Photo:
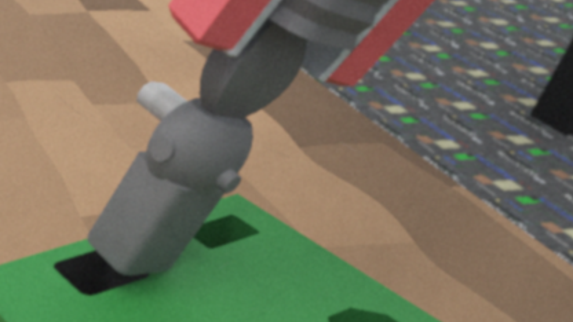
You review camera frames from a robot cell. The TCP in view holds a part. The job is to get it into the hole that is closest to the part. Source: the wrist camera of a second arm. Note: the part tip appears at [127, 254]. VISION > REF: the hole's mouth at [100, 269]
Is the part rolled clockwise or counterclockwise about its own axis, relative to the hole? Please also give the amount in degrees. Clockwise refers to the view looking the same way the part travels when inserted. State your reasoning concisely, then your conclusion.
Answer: Across its bottom, its midline runs from [109, 236] to [147, 273]
Matched to the hole, that would run from [110, 236] to [145, 273]
So it's rolled about 5° counterclockwise
Answer: 5° counterclockwise
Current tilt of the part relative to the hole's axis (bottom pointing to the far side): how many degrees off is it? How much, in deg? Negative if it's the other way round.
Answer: -8
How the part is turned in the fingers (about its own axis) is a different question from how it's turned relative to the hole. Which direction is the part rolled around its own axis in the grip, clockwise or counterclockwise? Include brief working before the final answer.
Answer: Across its bottom, its midline runs from [109, 236] to [147, 273]
Square in the fingers, that would run from [112, 236] to [143, 273]
So it's rolled about 10° counterclockwise
Answer: Counterclockwise
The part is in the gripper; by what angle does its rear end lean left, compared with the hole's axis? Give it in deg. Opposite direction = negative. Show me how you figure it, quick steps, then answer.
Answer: Bottom at [127, 254]
50 mm back along its center line: [251, 69]
If it were straight, that would be at [174, 55]
The difference has a component of 81.3 px right
At about 5.07 px/mm, that's 81.3 / 5.07 = 16.0 mm
Its rear end leans asin(16.0 / 50) = 19° that way, so its bottom points left
Answer: -19
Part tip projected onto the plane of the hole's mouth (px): [123, 271]
